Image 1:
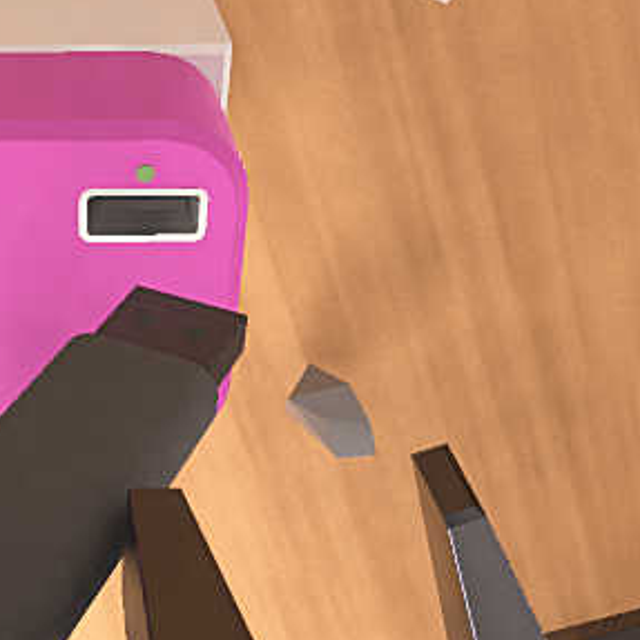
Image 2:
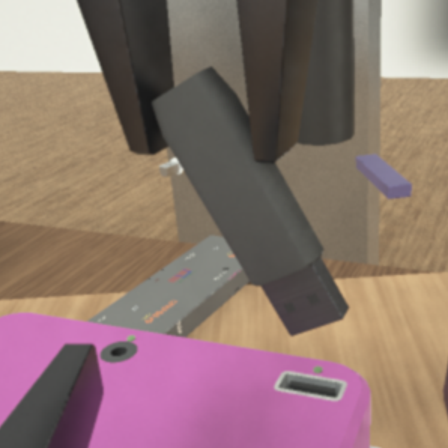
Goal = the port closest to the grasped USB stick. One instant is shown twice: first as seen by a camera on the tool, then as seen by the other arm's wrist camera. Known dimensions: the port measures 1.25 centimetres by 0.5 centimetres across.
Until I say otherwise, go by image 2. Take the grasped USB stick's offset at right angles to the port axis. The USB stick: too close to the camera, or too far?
Too close

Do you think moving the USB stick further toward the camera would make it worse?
Yes

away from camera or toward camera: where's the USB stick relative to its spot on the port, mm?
toward camera, 3.4 mm

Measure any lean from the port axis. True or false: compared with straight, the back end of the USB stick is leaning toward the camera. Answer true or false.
false

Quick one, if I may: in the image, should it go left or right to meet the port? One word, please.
left

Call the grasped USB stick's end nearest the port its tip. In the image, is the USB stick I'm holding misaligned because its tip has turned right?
Yes

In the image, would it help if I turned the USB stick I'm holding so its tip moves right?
No
